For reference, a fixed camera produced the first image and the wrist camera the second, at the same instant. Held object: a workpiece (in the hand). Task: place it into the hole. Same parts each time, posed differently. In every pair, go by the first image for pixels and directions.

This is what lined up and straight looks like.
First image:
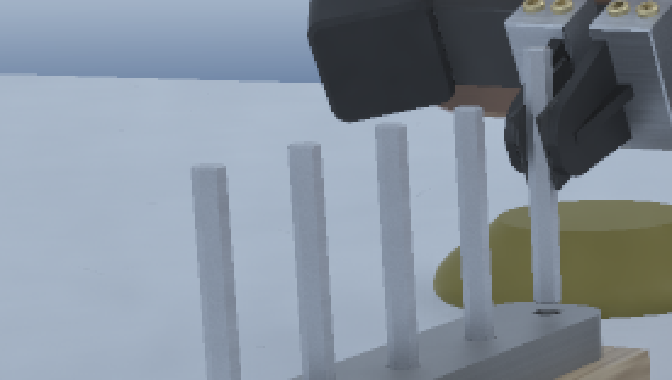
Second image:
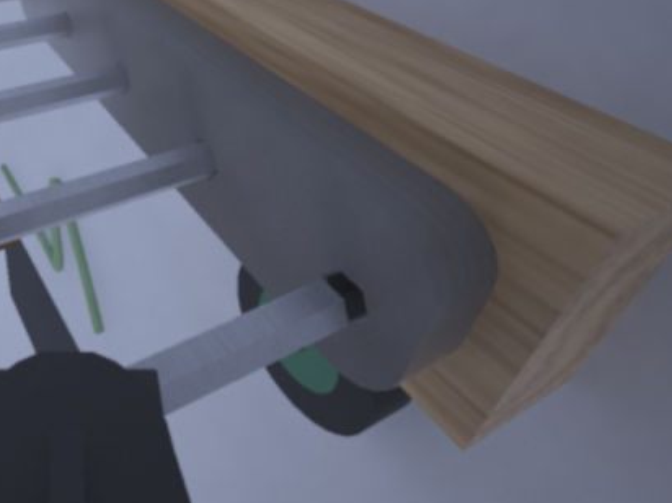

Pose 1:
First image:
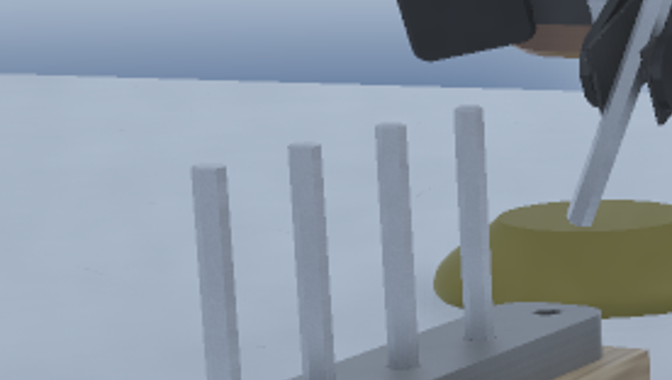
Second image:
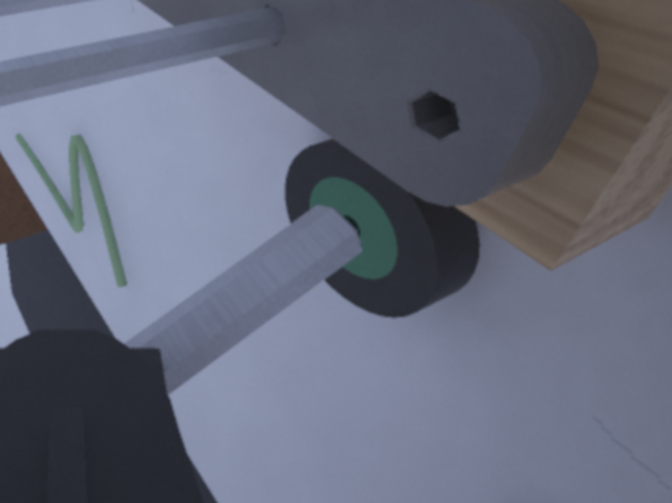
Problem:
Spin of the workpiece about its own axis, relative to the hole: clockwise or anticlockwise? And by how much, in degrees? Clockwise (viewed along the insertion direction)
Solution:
18° clockwise
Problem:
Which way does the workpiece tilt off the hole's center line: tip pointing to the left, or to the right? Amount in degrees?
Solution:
20° left
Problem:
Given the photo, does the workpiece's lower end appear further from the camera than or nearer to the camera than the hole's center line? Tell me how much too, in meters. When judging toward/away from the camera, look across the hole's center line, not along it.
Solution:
0.0026 m further

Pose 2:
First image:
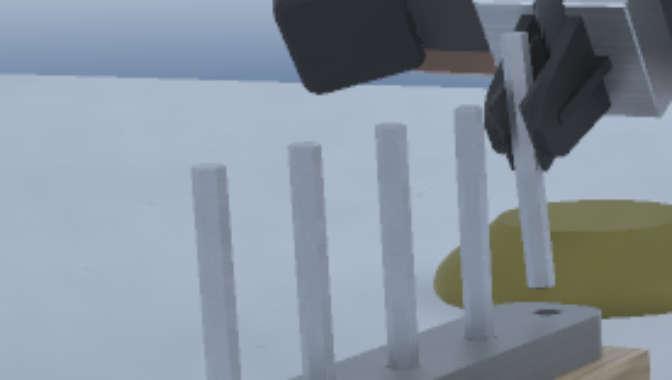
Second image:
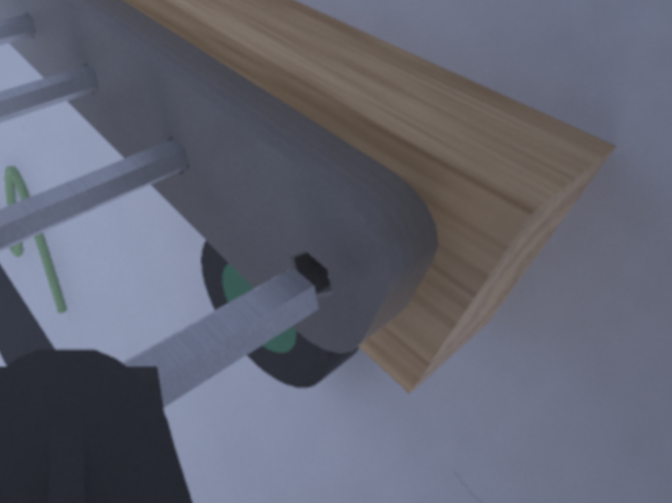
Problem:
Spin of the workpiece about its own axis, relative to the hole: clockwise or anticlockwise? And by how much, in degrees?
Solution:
2° anticlockwise
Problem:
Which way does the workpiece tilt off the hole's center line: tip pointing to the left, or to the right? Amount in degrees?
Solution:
4° right
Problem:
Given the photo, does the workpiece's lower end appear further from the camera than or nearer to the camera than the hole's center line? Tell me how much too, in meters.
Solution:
0.0031 m further
